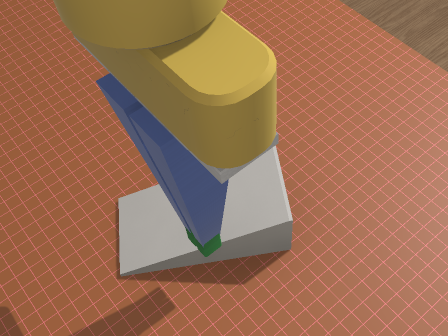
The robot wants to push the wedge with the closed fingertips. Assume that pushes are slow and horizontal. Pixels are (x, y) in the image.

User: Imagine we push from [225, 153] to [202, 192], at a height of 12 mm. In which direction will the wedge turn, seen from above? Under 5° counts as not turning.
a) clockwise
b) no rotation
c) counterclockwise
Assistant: c

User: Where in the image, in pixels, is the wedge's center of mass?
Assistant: [223, 210]

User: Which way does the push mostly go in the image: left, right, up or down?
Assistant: down
